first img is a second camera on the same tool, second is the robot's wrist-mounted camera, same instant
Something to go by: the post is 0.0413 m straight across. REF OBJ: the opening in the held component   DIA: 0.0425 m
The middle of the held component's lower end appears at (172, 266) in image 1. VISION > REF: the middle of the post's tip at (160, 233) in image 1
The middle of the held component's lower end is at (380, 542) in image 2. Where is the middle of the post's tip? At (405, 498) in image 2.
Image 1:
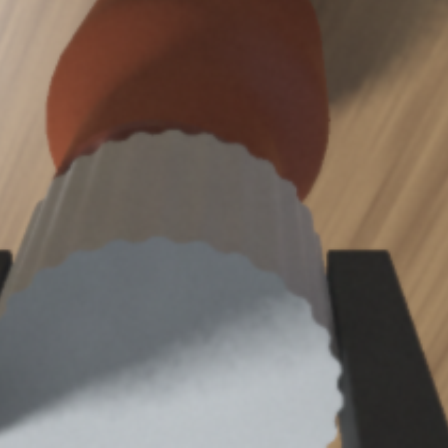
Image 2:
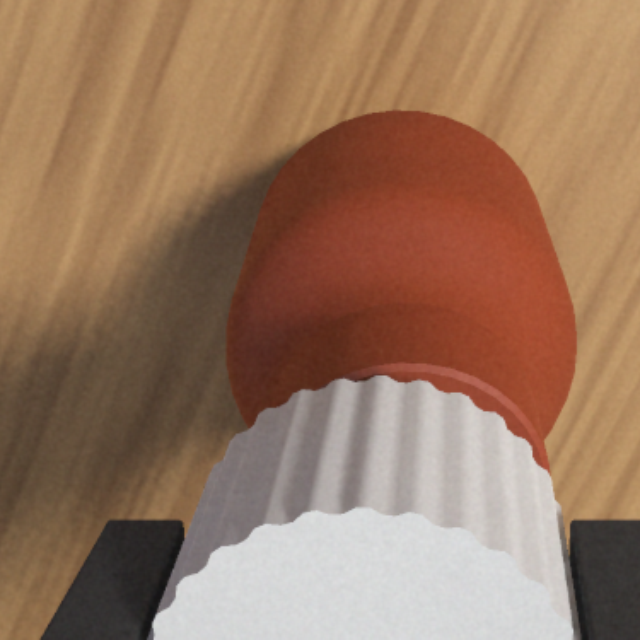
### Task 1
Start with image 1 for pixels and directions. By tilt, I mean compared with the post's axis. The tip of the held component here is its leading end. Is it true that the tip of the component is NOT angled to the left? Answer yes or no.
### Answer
no
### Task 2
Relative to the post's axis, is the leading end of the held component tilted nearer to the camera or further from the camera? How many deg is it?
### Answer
1 degree nearer
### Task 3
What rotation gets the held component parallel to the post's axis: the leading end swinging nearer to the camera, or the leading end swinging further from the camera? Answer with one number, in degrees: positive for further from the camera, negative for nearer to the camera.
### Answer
1
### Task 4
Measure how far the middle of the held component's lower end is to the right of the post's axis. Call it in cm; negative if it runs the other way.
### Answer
0.3
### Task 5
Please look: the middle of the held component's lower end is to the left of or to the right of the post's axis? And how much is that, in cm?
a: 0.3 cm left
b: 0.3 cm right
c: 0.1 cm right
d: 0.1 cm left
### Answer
b
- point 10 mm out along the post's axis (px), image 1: (152, 267)
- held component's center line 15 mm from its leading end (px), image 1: (166, 328)
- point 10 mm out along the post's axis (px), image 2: (406, 544)
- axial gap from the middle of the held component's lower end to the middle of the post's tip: 1.0 cm
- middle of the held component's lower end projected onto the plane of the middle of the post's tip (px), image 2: (381, 499)
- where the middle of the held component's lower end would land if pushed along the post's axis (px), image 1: (179, 233)
